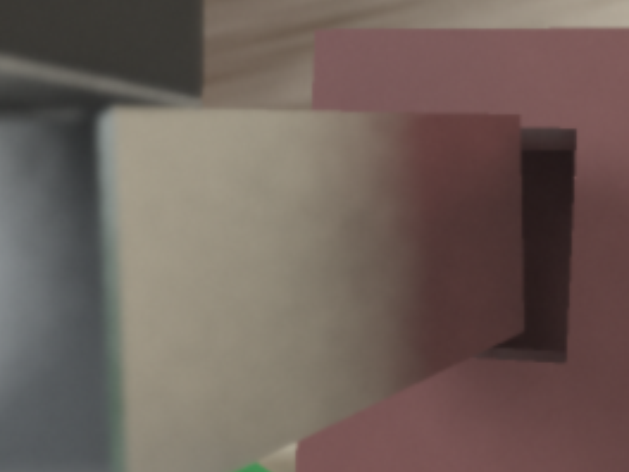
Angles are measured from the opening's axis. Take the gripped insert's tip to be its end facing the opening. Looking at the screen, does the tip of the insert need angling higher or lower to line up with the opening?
Lower
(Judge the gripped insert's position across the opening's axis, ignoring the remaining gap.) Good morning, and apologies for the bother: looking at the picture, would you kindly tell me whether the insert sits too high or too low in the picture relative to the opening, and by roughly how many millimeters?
Too high, by 1.3 mm
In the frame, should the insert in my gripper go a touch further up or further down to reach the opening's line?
down
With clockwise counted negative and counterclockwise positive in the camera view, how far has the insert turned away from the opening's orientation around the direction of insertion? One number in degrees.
+2°
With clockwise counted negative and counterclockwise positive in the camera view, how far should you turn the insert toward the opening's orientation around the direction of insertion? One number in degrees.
-2°
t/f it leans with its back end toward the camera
true
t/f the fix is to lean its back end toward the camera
false
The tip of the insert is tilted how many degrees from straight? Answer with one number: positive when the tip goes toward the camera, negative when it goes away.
-6°
